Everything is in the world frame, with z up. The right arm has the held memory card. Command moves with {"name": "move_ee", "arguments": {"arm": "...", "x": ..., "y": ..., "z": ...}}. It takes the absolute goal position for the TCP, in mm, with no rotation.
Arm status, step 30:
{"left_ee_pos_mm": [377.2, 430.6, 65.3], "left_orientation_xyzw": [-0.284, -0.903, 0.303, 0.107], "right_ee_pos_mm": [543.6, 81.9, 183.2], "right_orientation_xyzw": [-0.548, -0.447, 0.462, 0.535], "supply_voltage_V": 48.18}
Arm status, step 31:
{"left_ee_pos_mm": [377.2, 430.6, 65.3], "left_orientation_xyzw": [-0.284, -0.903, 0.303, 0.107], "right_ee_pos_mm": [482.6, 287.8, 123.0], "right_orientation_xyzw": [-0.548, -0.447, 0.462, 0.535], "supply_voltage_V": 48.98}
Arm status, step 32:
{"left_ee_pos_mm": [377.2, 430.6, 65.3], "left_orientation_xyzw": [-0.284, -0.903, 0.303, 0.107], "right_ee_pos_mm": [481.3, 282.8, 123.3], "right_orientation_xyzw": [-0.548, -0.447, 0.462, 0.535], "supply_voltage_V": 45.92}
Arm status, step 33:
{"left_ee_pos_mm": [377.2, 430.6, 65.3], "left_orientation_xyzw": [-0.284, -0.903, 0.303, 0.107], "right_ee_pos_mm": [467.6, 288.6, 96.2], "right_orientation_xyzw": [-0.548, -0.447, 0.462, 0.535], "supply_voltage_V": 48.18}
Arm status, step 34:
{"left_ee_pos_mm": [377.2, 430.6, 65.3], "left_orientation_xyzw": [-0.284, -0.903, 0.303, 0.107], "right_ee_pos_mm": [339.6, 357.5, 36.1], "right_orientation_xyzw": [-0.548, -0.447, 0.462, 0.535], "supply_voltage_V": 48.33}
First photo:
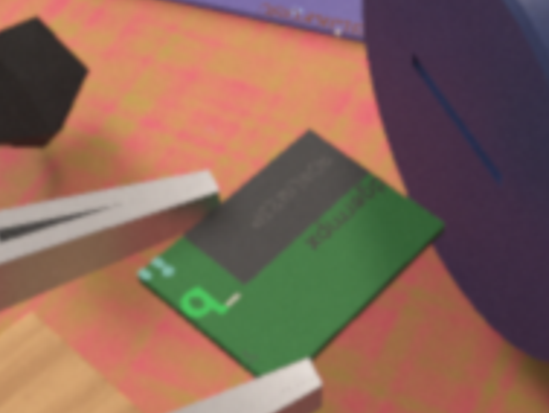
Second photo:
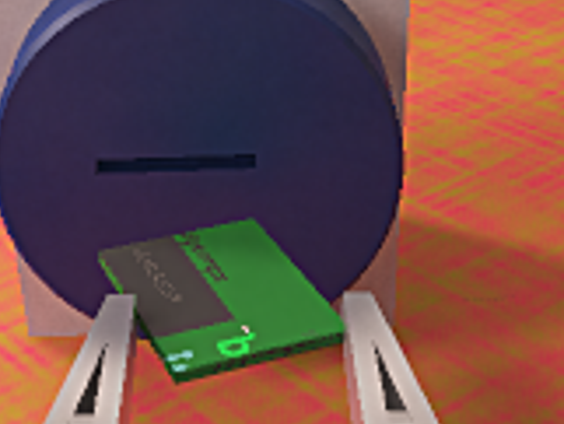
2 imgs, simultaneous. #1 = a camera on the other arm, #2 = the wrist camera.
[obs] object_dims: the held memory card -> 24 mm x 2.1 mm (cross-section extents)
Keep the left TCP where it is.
{"name": "move_ee", "arguments": {"arm": "left", "x": 377.2, "y": 430.6, "z": 65.3}}

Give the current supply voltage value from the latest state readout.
48.33 V

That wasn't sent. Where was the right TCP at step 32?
[481.3, 282.8, 123.3]
